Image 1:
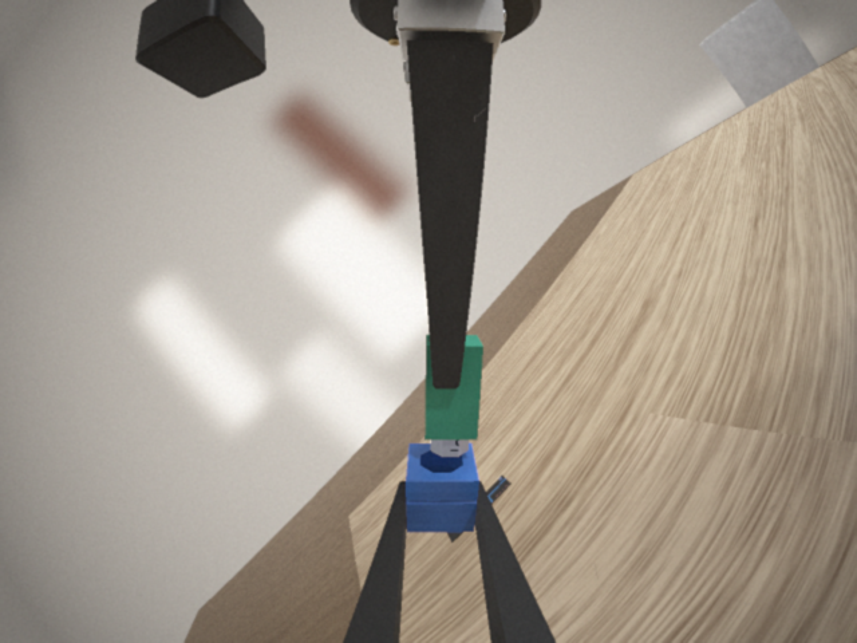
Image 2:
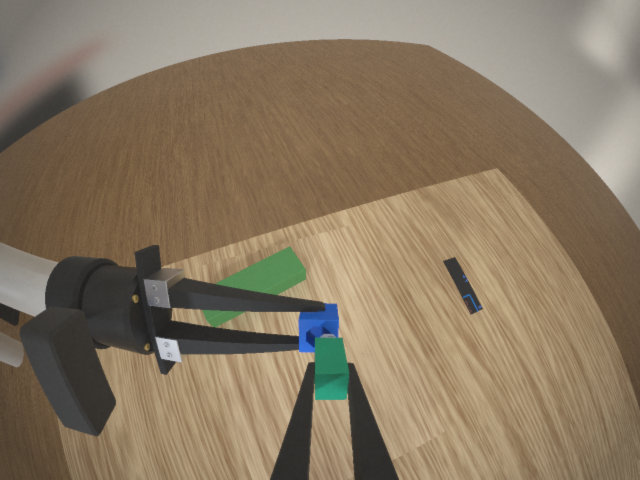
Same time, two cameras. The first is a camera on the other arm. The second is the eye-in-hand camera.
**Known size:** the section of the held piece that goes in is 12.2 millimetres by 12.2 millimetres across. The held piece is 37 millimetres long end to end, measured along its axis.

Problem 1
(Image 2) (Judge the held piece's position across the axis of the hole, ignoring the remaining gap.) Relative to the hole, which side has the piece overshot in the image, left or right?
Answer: Right

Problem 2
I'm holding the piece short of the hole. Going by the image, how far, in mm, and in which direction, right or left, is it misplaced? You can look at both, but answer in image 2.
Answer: 5.0 mm, right

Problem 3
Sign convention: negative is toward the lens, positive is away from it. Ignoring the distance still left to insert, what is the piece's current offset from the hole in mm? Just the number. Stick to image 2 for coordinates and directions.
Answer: 2.8

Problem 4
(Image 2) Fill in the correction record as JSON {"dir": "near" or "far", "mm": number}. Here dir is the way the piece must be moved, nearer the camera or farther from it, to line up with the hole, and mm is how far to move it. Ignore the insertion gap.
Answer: {"dir": "near", "mm": 2.8}

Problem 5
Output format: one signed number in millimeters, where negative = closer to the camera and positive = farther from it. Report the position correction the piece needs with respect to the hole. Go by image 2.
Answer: -2.8

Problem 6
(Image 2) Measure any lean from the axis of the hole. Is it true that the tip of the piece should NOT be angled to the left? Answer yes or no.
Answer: yes

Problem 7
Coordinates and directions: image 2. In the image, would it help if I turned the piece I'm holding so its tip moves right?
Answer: Yes
